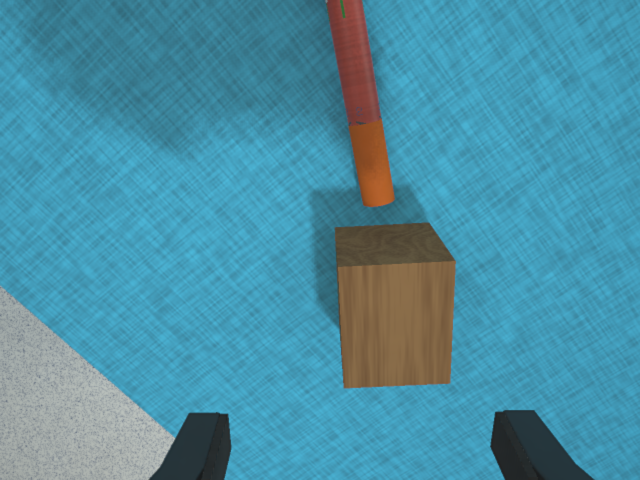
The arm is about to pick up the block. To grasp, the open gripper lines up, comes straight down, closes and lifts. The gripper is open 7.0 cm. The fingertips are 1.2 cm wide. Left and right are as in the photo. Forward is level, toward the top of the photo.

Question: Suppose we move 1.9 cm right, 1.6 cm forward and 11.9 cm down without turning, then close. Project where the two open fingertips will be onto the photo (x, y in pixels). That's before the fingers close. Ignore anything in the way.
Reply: [310, 231] and [453, 229]

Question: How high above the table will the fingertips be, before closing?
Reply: 2.0 cm

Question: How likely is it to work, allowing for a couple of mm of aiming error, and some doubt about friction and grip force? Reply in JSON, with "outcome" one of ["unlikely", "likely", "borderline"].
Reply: {"outcome": "borderline"}
